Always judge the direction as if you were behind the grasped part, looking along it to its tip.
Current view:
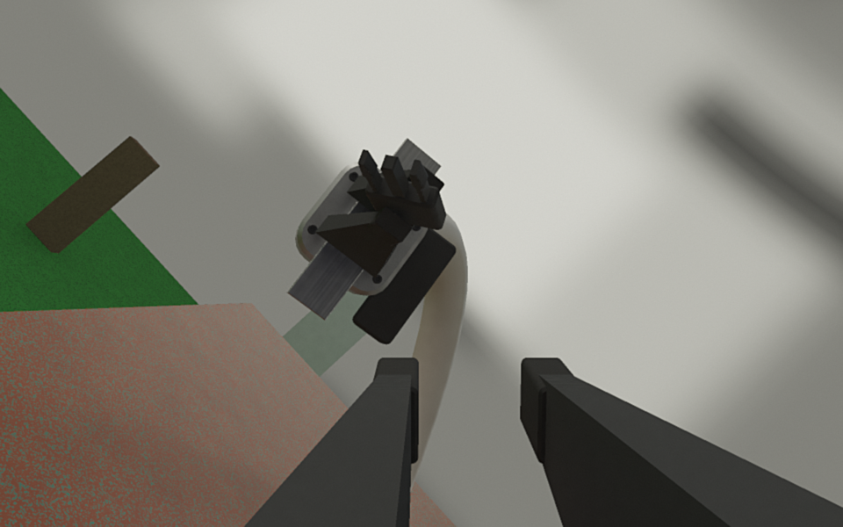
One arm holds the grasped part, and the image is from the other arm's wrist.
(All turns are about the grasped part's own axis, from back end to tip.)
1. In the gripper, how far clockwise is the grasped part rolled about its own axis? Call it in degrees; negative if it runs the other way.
19
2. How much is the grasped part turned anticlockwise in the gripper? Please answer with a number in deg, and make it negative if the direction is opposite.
-19
